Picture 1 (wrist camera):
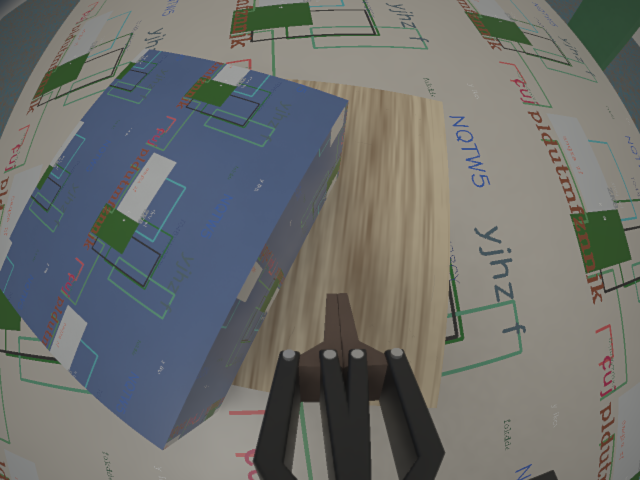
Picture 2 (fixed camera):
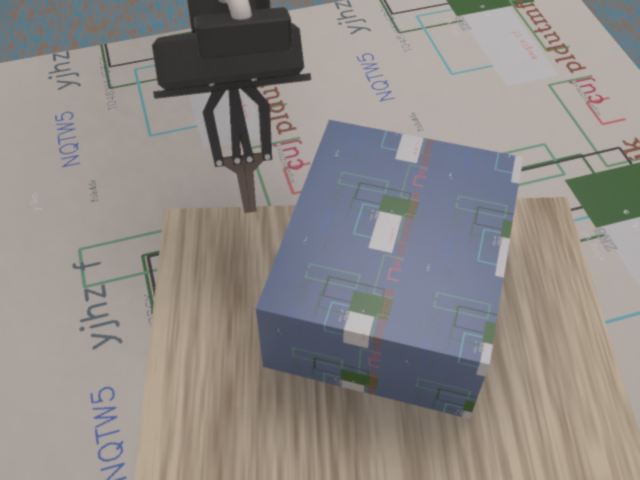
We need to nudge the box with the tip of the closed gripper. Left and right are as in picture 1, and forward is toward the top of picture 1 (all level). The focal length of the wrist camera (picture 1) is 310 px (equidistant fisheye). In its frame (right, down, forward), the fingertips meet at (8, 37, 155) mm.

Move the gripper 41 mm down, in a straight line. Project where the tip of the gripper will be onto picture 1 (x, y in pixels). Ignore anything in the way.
(332, 316)

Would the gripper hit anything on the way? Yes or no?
No

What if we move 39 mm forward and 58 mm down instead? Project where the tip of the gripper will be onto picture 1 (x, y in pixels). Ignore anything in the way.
(330, 262)

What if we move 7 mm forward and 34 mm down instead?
(332, 304)
